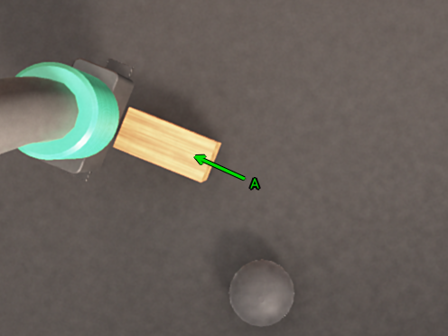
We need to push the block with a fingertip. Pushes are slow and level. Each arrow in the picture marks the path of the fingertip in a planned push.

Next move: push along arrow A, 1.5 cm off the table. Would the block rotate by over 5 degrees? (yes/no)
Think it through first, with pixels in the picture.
The push goes from [243, 178] to [196, 156].
In the picture, it goes mostly left.
The center of mass is at [169, 144].
The push's line passes through the center of mass.
Pushing left, through the center of mass, slides it with almost no turn.
Answer: no
